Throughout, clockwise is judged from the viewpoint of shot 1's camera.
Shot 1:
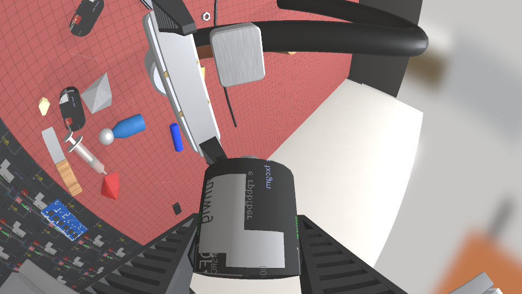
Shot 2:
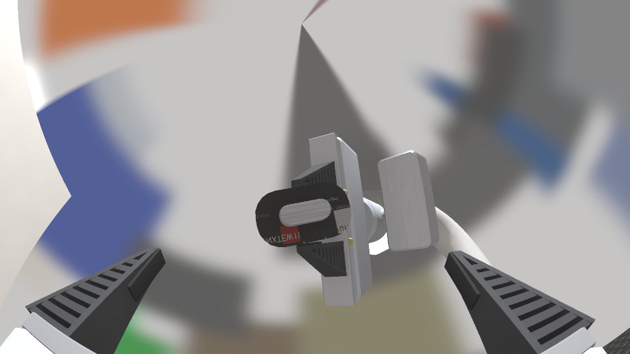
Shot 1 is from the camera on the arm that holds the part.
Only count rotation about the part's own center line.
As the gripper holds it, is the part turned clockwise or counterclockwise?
Clockwise
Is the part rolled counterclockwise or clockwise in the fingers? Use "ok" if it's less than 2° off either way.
Clockwise
